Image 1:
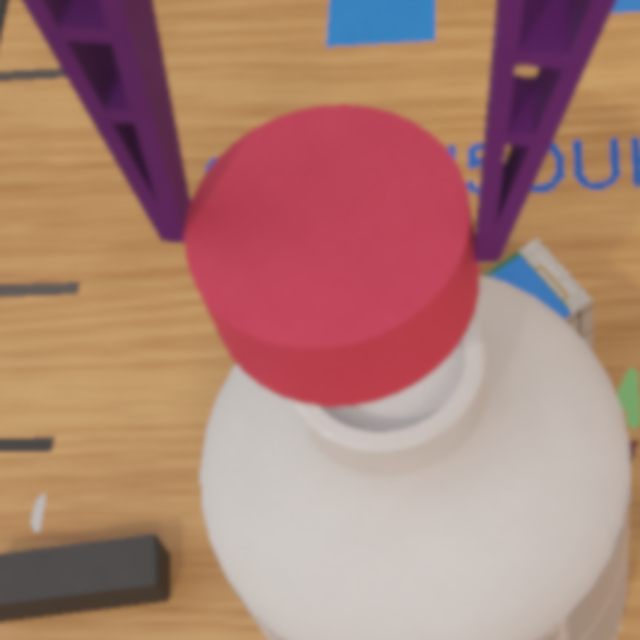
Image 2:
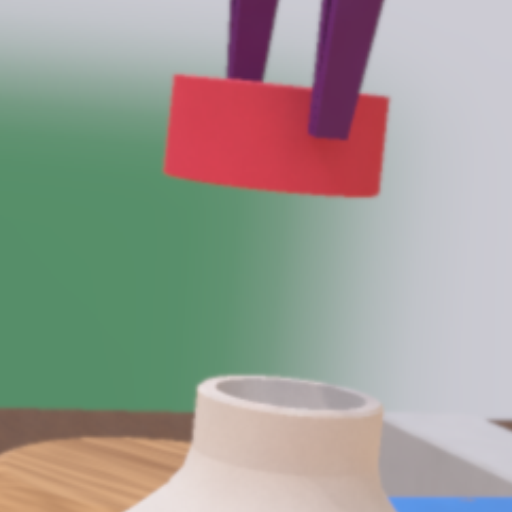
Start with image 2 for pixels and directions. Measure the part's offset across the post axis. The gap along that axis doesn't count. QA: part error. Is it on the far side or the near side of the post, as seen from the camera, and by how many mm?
Near side, 3 mm
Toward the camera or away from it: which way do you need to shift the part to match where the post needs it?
Away
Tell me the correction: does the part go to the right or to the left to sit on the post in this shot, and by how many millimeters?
To the right, 7 millimeters
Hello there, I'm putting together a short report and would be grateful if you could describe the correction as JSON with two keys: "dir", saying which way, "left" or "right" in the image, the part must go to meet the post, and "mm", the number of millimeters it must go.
{"dir": "right", "mm": 7}
